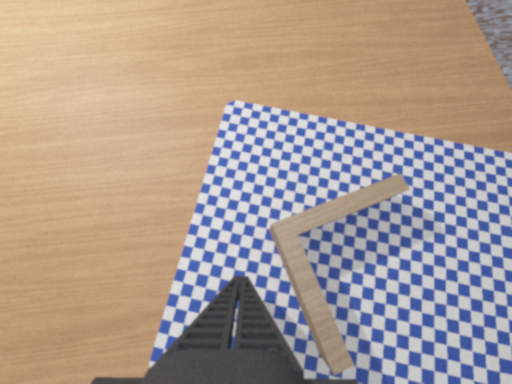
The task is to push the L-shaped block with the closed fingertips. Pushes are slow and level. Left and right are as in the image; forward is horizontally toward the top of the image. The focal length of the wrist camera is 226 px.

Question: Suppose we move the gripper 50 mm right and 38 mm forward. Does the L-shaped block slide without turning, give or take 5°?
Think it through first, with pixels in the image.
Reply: The push goes from (241, 280) to (302, 230).
In the image, it goes mostly right.
The center of mass is at (323, 245).
The push's line passes above the center of mass.
Pushing right, above the center of mass, turns it clockwise.
Answer: No

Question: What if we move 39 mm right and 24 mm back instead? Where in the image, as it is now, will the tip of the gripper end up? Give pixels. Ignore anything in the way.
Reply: (293, 315)

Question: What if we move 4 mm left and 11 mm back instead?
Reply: (235, 295)

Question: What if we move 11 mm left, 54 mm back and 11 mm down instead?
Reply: (225, 355)
